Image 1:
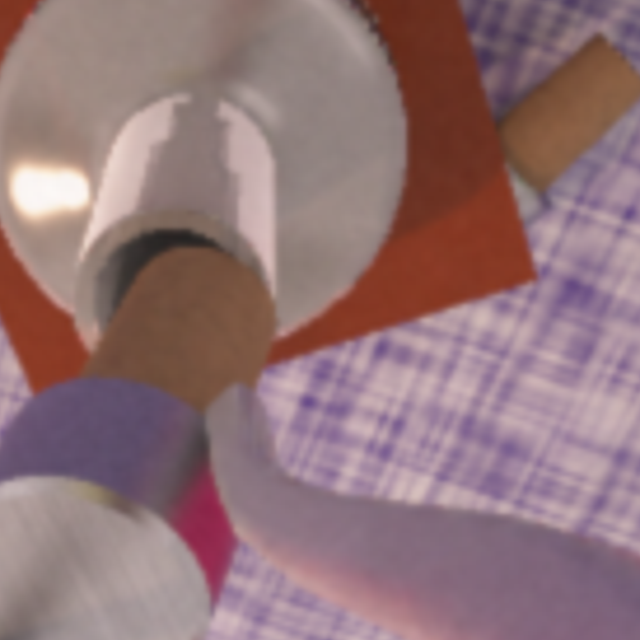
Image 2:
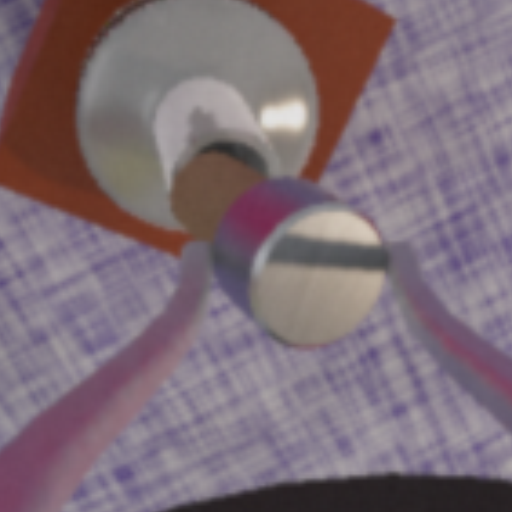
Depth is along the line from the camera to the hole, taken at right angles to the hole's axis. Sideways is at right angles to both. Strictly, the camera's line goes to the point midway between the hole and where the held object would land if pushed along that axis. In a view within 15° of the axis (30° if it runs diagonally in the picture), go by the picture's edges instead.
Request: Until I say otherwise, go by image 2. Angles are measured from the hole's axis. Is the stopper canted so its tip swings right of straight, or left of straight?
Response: Left
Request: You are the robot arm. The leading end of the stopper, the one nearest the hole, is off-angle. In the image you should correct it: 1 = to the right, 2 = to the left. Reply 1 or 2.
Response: 1
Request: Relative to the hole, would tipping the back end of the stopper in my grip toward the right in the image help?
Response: No
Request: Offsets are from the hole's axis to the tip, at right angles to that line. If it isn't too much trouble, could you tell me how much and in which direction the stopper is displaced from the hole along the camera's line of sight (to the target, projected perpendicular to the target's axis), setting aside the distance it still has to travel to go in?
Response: 2 mm toward the camera
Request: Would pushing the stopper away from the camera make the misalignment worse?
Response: No
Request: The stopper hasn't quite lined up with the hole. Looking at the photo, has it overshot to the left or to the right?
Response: It has overshot to the left.
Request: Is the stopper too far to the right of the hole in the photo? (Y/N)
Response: N
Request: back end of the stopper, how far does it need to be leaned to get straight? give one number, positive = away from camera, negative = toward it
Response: -6°
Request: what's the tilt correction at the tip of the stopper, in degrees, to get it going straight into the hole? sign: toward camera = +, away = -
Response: -6°
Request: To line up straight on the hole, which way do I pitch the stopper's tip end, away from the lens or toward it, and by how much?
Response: Away from the lens, 6°
